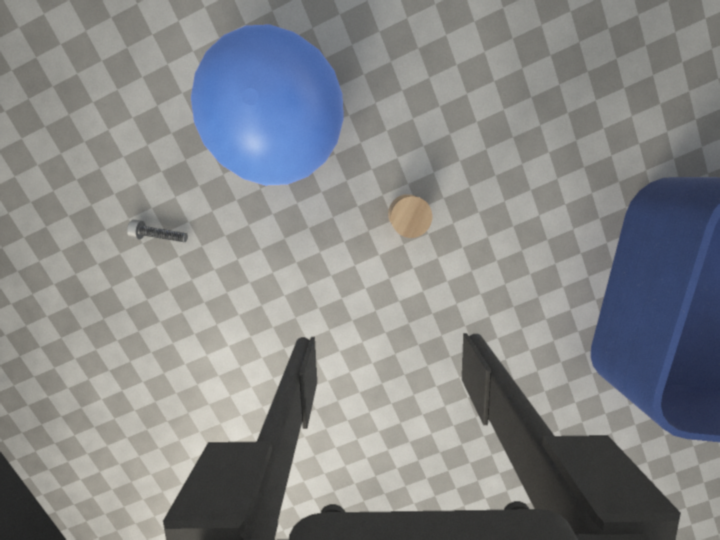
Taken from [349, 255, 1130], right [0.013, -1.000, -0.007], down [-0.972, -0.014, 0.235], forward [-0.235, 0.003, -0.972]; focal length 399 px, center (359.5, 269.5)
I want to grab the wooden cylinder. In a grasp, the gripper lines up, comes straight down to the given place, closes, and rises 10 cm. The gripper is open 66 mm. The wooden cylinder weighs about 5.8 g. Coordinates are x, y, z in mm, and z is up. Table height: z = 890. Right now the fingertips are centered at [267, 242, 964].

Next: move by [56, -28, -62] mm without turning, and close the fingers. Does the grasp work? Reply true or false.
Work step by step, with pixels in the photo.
Open fingertips: [375, 221] and [491, 218]
Their height above the table: 12 mm
Way in: clear.
The fingers overlap it by 12 mm from their tips.
Width at the pads: 21 mm
Once gripped, the pads press on it head-on.
Weight: about 5.8 g
Center of mass: [409, 215], 2 mm horizontally from the middle of where it's gripped
The pads can hold that.
Answer: true
